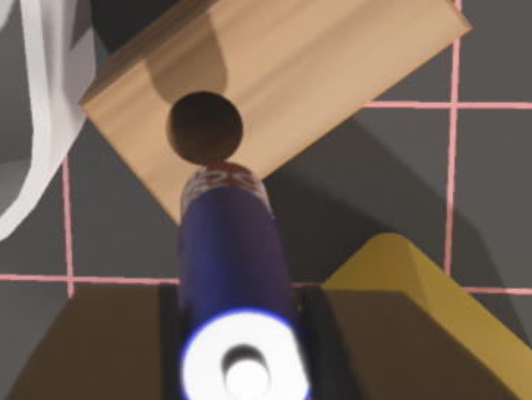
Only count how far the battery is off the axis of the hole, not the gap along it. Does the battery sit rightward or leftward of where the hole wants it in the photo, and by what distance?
Rightward, 4 mm
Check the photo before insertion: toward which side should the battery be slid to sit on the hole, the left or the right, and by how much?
The left, 4 mm
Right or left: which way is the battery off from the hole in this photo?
It's off to the right.
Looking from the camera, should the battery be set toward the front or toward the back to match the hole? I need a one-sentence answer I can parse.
It should be set toward the front.
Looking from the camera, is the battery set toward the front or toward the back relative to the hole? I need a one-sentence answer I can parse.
It is set toward the back.
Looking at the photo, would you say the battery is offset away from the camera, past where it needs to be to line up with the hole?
Yes
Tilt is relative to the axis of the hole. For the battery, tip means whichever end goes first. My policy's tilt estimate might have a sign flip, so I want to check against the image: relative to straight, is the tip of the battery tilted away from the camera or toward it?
The tip is tilted away from the camera.
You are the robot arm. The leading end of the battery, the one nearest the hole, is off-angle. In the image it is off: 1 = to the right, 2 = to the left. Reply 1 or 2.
2
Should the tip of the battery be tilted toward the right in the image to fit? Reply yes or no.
yes
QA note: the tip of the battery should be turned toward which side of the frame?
Right
